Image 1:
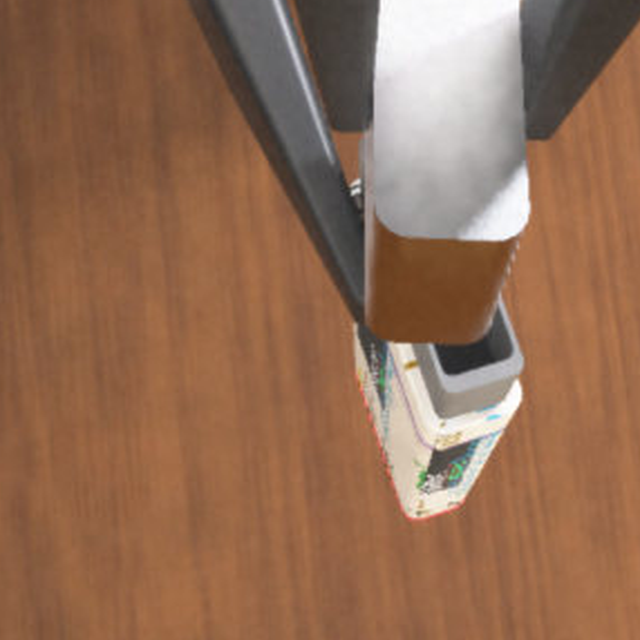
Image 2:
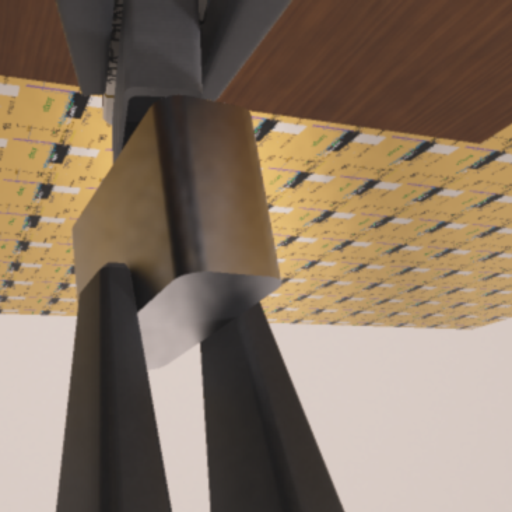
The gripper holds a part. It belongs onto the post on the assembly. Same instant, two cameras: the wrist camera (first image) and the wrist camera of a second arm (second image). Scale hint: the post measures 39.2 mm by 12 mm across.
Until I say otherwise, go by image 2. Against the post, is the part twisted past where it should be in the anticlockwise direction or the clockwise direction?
clockwise
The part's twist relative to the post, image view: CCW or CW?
CW
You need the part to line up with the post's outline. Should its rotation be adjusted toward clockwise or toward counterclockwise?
It should be adjusted toward counterclockwise.
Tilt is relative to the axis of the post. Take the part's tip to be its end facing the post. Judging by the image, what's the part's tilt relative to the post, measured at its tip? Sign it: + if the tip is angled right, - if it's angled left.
-5°
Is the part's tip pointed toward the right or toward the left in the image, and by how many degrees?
Toward the left, 5°
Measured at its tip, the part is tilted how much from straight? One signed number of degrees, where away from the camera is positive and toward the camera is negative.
+5°
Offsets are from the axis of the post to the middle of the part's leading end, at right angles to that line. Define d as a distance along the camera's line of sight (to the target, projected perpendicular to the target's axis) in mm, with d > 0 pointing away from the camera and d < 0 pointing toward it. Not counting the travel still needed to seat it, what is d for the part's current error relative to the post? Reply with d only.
-5.6
